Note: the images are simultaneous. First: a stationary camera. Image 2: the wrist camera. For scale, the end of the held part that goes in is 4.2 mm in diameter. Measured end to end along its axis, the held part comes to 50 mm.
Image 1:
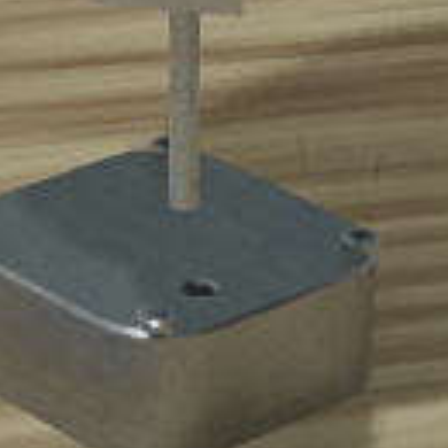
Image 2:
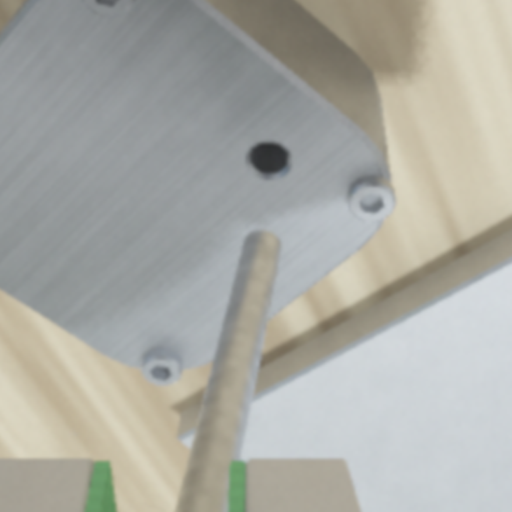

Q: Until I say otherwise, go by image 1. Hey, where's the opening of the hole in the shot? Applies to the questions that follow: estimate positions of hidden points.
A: (198, 287)
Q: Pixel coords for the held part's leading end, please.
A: (184, 204)
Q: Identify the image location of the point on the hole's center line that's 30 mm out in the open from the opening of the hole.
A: (204, 87)
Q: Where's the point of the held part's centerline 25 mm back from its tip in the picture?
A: (185, 28)
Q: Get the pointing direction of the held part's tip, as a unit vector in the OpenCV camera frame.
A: [-0.03, 0.89, 0.46]
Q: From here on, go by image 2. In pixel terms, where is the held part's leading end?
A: (262, 244)
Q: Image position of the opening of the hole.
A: (268, 161)
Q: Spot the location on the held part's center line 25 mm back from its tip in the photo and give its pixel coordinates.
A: (216, 450)
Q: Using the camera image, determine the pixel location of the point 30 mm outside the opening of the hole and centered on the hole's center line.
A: (250, 356)
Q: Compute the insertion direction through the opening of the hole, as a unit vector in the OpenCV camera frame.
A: [0.05, -0.50, 0.87]
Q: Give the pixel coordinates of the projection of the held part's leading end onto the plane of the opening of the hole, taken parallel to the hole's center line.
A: (269, 176)
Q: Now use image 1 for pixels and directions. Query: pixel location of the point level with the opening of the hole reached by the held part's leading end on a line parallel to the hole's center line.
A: (182, 286)
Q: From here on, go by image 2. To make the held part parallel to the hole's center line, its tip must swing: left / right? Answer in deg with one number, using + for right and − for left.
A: -5
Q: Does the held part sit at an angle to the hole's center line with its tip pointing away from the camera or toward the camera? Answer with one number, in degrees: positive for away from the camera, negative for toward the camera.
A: -2
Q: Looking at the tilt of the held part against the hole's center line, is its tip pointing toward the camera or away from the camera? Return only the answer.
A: Toward
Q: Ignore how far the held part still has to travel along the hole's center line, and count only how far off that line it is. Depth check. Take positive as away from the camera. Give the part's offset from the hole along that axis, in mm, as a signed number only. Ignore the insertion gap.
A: +2.2
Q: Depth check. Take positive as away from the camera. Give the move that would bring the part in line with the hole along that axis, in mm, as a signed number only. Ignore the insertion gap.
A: -2.2
